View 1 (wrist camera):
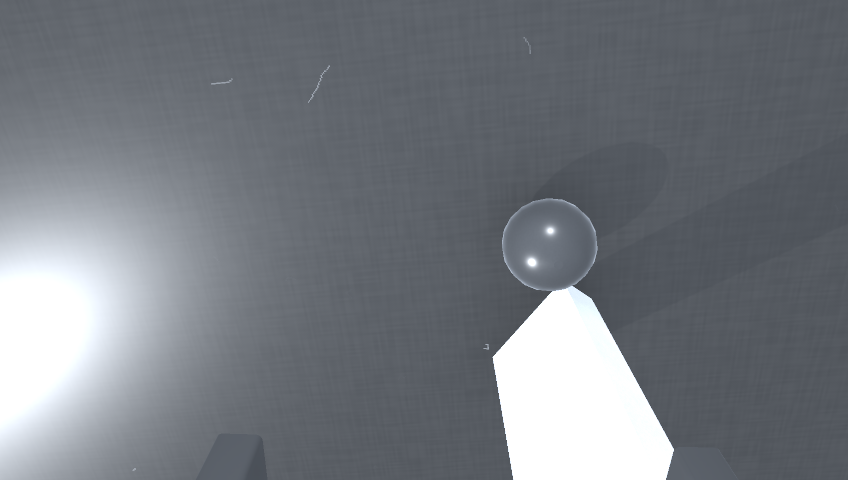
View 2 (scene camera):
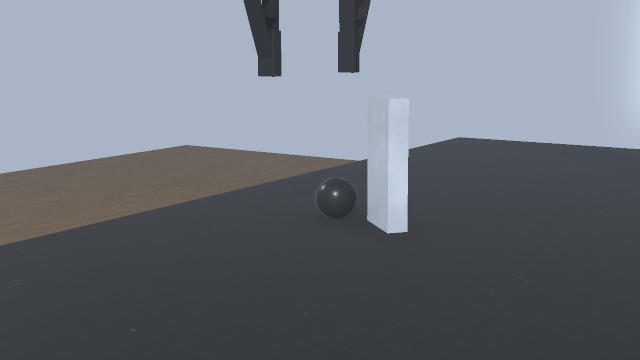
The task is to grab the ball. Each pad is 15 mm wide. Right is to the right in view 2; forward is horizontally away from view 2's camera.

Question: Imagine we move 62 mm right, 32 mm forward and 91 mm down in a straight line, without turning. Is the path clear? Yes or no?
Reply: Yes
